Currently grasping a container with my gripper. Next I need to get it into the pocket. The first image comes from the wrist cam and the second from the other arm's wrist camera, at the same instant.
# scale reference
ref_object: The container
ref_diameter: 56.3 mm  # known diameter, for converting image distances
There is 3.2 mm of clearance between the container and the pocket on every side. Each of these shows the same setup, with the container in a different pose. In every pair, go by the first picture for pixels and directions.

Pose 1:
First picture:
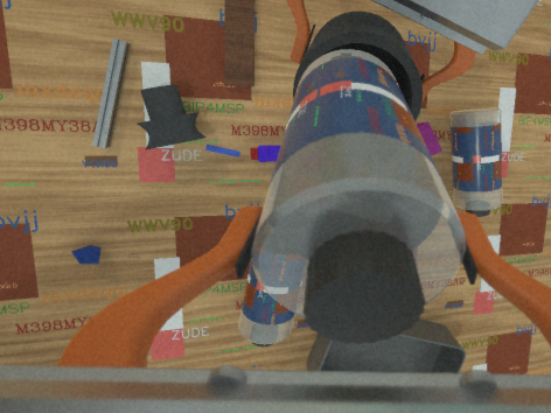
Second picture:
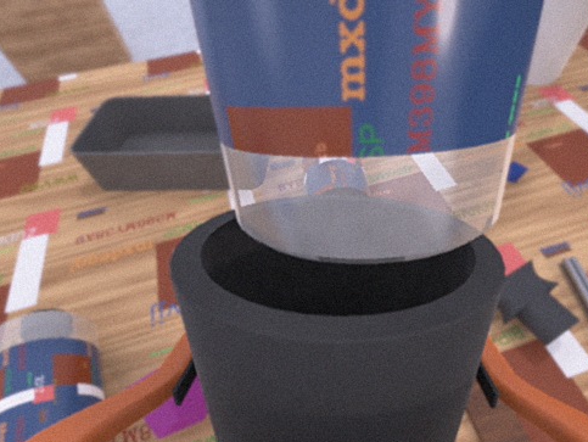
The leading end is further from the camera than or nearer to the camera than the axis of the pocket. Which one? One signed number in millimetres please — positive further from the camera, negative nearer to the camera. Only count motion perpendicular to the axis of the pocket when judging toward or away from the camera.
-2
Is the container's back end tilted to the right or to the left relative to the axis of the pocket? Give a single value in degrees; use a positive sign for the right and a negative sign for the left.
4
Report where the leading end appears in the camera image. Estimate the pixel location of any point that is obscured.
(348, 100)
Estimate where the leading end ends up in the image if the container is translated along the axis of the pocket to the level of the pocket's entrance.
(349, 95)

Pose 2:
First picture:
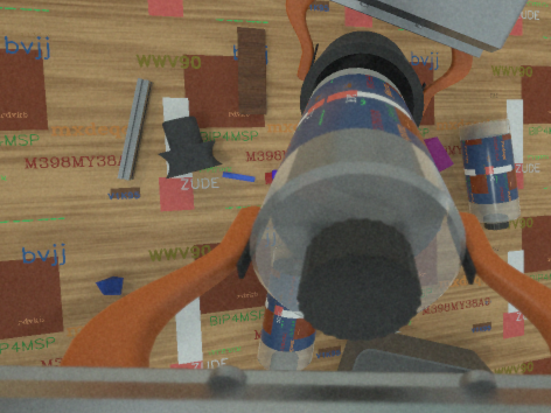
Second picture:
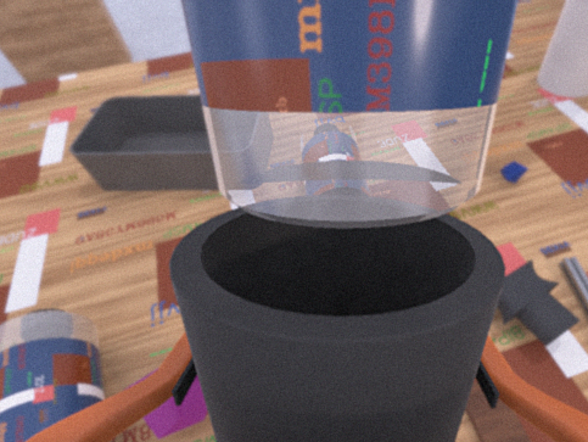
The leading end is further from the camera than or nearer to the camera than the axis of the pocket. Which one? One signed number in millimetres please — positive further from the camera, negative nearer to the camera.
2
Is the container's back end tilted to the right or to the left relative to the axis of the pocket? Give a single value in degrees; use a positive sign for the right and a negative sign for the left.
2
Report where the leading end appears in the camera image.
(356, 117)
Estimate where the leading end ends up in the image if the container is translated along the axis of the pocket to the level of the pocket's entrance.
(357, 111)
